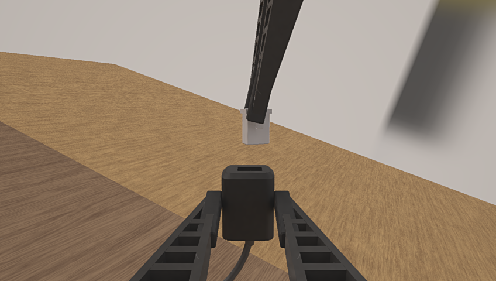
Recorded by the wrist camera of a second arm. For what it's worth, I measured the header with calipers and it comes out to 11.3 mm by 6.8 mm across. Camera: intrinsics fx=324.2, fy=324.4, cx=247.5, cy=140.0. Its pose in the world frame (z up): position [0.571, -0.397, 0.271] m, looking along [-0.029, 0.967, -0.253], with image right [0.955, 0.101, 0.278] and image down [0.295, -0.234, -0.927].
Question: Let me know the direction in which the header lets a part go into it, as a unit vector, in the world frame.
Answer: [0.28, -0.03, -0.96]

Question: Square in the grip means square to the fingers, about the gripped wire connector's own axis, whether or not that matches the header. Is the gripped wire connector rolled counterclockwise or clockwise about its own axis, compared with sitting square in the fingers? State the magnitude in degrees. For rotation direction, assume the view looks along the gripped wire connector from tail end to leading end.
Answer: counterclockwise, 17°

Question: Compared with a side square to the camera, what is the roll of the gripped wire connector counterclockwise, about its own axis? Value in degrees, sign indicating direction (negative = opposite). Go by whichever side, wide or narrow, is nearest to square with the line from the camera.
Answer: 24

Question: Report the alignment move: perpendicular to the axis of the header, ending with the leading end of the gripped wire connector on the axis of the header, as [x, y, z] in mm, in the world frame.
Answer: [-2.6, 0.0, -0.8]

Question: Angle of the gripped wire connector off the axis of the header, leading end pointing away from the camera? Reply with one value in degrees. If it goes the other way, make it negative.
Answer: -5

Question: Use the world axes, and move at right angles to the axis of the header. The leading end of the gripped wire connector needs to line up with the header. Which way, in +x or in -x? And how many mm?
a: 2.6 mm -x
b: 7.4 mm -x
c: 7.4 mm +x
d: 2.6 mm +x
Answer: a

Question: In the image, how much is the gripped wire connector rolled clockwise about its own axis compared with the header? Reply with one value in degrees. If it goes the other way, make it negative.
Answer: -23

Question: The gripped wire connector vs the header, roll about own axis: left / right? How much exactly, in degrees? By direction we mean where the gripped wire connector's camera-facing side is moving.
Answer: right, 23°
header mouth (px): (249, 168)
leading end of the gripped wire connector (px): (255, 143)
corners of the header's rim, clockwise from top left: (237, 166), (261, 166), (262, 171), (237, 171)
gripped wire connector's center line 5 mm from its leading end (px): (255, 132)
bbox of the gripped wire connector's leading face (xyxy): [241, 142, 269, 145]
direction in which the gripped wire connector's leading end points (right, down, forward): [0.00, 0.99, 0.13]
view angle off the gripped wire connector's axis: 82°

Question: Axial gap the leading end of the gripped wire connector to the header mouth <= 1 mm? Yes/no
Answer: no
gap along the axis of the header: 12.1 mm
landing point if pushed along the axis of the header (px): (255, 169)
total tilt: 5°
